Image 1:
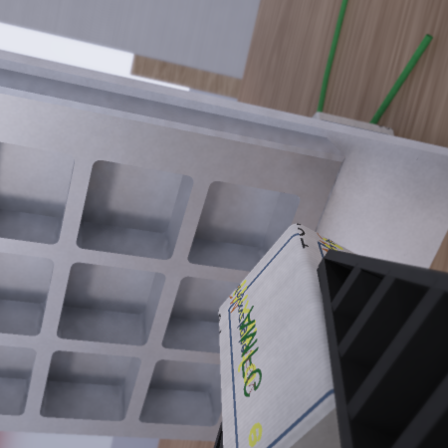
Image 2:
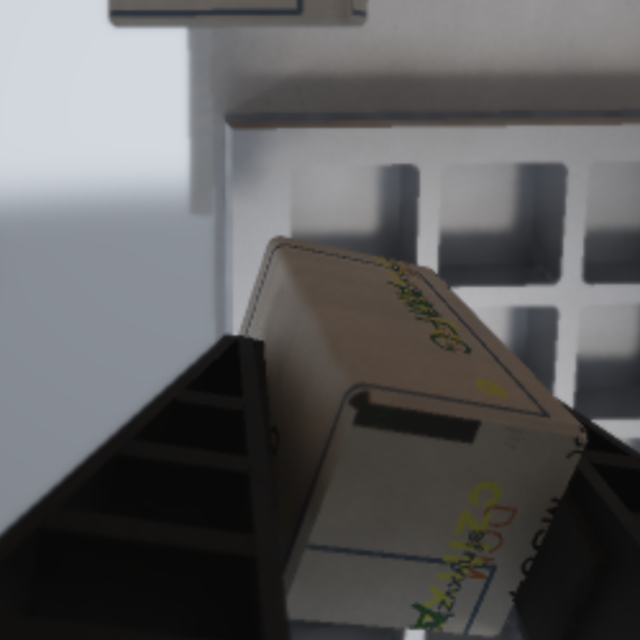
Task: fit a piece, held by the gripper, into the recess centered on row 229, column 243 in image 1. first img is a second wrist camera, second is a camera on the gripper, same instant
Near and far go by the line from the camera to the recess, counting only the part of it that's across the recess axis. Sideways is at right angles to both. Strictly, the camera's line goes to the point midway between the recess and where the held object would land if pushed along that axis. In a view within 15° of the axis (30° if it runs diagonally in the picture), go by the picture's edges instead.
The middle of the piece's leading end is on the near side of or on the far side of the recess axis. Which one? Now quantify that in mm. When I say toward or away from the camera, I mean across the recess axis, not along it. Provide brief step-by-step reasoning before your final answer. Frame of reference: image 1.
Image 1: leading end at (307, 293), recess at (243, 229)
Image 2: leading end at (327, 330), recess at (354, 227)
Let g be the gap along the axis, d the offset away from image 1's camera, and s the offset to the right in image 1
s ≈ 6.2 mm
In image 1 it looks 14.1 mm out along the axis: 0.57 g + 0.82 d - 0.03 s = 14.1
In image 2 it looks -10.6 mm across the axis (right is positive): 1.0 d - 0.05 s = -10.6
Solving: g = 39.9 mm, d = -10.3 mm
Final answer: 10.3 mm to the near side
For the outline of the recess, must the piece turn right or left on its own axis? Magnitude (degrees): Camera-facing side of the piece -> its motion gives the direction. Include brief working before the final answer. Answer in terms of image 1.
Across its leading end, its midline runs from (271, 332) to (347, 251)
Matched to the recess, that would run from (286, 337) to (331, 245)
So it's rolled about 16° right
Final answer: 16° left
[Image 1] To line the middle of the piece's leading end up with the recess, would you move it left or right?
Left
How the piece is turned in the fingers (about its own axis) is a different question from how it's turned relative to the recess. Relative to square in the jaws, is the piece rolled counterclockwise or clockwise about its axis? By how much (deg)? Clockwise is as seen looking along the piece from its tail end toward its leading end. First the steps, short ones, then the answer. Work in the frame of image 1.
Across its leading end, its midline runs from (271, 332) to (347, 251)
Square in the fingers, that would run from (276, 334) to (342, 248)
So it's rolled about 6° clockwise
Final answer: 6° clockwise
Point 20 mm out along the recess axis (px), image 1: (264, 279)
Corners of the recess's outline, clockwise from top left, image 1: (211, 179), (302, 196), (272, 274), (186, 262)
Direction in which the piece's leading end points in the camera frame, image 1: [-0.01, -0.47, 0.88]
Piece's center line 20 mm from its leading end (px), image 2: (384, 435)
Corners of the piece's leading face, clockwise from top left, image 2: (273, 237), (430, 271), (376, 414), (223, 390)
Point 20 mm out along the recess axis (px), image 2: (381, 263)
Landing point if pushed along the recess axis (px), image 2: (289, 237)
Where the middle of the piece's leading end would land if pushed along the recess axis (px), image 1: (251, 186)
